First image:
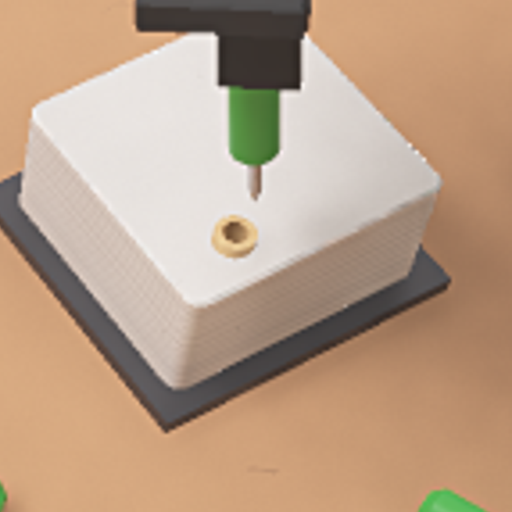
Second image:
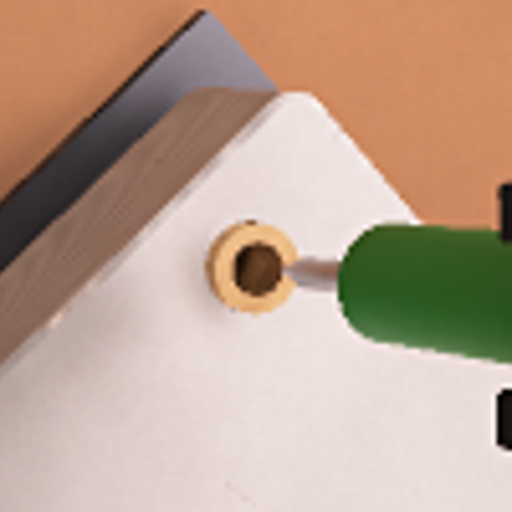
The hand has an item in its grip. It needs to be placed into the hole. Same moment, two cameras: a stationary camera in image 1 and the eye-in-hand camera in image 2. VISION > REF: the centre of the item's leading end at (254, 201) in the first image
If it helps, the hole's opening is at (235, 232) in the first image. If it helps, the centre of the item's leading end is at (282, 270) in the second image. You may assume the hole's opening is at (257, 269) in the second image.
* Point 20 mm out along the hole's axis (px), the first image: (254, 161)
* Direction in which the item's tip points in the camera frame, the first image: [0.18, 0.52, 0.83]
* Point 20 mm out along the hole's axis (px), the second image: (344, 298)
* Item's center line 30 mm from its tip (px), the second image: (503, 296)
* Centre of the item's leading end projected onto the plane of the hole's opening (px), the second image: (239, 255)
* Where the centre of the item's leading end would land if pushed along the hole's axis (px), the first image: (244, 239)
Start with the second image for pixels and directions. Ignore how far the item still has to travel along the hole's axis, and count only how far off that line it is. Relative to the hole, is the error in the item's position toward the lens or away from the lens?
Toward the lens
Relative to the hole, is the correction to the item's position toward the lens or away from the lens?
Away from the lens
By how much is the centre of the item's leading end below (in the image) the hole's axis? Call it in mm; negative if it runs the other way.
-1
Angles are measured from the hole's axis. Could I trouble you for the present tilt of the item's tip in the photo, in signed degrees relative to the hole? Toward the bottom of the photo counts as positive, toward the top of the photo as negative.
+6°
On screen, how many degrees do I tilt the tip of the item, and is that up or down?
6°, up
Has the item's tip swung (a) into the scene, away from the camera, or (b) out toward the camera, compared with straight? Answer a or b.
b
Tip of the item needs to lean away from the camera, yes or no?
Yes
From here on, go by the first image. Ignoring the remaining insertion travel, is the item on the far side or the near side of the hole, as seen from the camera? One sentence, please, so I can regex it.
It is on the near side.
